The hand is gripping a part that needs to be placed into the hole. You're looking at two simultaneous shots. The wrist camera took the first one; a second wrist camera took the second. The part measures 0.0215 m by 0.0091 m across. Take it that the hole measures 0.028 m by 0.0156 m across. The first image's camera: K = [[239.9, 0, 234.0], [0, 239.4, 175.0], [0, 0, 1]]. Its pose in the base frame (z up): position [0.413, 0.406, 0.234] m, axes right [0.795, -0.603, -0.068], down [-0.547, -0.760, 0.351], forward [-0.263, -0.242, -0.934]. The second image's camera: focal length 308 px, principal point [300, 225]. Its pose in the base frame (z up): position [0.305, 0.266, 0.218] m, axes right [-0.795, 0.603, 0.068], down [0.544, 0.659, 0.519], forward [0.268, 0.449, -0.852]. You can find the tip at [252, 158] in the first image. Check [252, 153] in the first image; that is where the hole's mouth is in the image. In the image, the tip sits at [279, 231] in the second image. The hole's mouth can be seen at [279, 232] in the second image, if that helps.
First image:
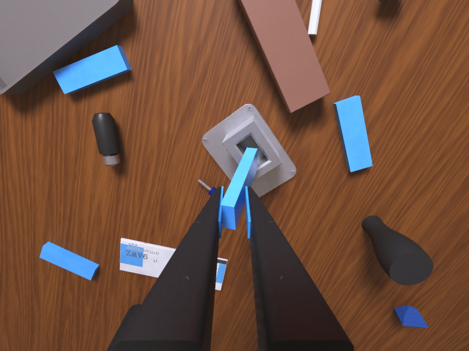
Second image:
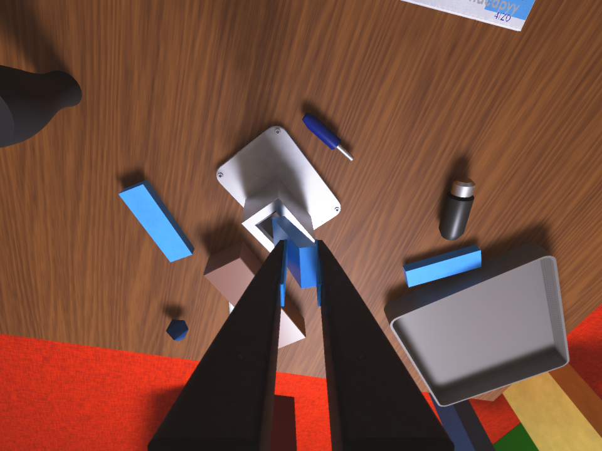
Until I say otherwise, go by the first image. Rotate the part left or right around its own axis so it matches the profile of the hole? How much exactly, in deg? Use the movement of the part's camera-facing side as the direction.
36° left
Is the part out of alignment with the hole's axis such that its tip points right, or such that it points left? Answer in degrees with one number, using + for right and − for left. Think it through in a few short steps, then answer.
Tip at [252, 158]
50 mm back along its center line: [236, 196]
If it were straight, that would be at [252, 179]
The difference has a component of 15.7 px left
At about 1.44 px/mm, that's 15.7 / 1.44 = 10.9 mm
Its rear end leans asin(10.9 / 50) = 13° that way, so its tip points right
Answer: 13
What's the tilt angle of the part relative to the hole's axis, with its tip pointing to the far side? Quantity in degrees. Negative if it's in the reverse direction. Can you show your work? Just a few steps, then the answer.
Tip at [252, 158]
50 mm back along its center line: [236, 196]
If it were straight, that would be at [252, 179]
The difference has a component of 18.5 px to the far side
At about 1.32 px/mm, that's 18.5 / 1.32 = 14.0 mm
Its rear end leans asin(14.0 / 50) = 16° that way, so its tip points to the near side
Answer: -16
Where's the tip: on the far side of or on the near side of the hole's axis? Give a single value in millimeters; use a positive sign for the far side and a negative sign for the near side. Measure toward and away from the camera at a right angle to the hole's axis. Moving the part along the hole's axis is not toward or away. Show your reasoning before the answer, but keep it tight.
The first image: tip at [252, 158], hole at [252, 153]
The second image: tip at [279, 231], hole at [279, 232]
Let g be the gap along the axis, d the offset away from the first image's camera, and s the offset to the right in the first image
s ≈ -0.1 mm
In the first image it looks 4.7 mm out along the axis: 0.26 g + 0.96 d = 4.7
In the second image it looks -0.9 mm out along the axis: 0.54 g - 0.84 d + 0.05 s = -0.9
Solving: g = 4.2 mm, d = 3.8 mm
Answer: 3.8
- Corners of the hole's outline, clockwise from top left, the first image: [235, 145], [250, 135], [268, 160], [253, 170]
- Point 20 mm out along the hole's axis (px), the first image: [252, 159]
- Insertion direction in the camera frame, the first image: [0.07, -0.35, 0.93]
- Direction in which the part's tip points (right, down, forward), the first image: [0.27, -0.59, 0.76]
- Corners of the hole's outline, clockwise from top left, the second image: [258, 225], [275, 213], [299, 239], [282, 250]
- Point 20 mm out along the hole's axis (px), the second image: [279, 248]
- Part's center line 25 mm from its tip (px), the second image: [287, 241]
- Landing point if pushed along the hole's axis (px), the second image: [279, 228]
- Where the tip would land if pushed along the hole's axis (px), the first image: [252, 157]
